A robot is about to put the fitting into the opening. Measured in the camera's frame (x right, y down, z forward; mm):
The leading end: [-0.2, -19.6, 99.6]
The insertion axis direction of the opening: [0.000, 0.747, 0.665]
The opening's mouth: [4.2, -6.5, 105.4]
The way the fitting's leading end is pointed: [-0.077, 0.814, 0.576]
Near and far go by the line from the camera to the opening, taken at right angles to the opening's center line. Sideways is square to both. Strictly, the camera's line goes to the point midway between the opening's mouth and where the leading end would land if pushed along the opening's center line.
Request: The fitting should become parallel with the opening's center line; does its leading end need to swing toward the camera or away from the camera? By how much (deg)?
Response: 6° away

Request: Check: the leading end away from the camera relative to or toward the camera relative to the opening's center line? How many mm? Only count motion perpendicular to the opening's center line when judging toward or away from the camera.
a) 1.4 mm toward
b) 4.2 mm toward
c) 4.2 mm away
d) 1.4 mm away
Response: c

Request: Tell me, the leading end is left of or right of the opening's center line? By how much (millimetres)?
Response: 4.5 mm left

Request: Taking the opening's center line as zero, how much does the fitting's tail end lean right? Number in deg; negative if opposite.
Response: 4
